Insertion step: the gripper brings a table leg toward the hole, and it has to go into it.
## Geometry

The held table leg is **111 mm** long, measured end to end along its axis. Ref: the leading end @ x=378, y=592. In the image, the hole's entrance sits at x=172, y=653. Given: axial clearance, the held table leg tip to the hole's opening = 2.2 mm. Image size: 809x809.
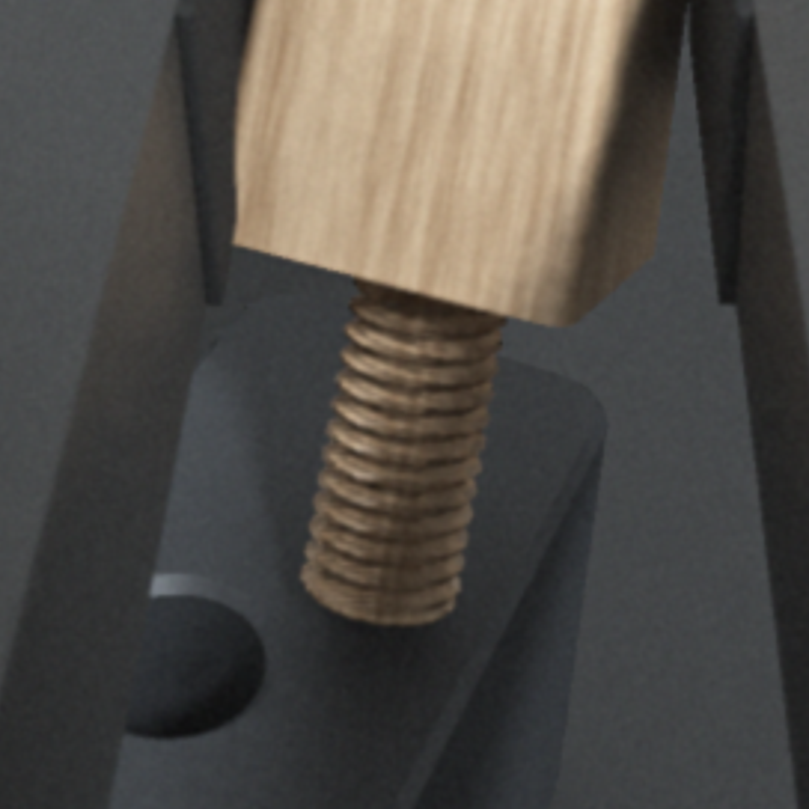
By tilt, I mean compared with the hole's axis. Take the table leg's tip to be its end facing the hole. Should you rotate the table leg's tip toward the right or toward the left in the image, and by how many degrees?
Toward the right, 7°

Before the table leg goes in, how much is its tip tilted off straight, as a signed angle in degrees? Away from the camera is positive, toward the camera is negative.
-22°

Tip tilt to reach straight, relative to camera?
22° away from the camera.

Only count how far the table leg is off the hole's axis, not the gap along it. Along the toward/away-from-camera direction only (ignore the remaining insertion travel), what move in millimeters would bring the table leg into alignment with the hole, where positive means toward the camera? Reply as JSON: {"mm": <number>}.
{"mm": 3.2}

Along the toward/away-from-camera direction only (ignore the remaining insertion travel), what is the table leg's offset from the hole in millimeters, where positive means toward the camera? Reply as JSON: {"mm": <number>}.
{"mm": -3.2}
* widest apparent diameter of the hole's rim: 189 px
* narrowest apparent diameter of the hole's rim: 143 px
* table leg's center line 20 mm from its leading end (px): x=432, y=286
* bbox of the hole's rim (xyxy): [77, 584, 266, 728]
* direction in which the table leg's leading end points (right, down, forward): [-0.17, 0.97, 0.15]
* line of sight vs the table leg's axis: 66°
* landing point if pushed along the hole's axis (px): x=376, y=617
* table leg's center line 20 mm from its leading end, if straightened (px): x=396, y=342
